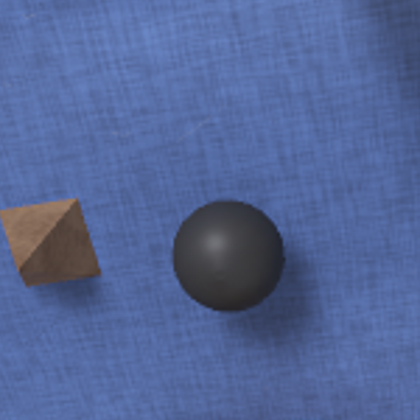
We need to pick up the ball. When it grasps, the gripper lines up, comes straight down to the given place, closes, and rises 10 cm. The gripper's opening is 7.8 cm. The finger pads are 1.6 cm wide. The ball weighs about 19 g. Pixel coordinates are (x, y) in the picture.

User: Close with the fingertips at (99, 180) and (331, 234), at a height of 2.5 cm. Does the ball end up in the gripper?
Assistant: No
